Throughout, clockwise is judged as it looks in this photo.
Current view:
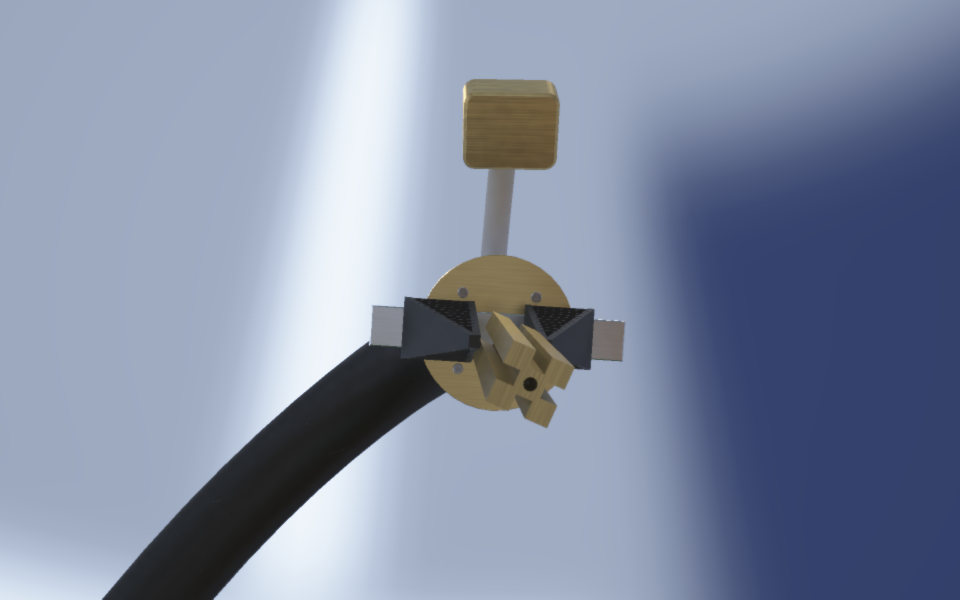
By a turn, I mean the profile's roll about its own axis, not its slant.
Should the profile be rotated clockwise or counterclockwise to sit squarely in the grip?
Counterclockwise
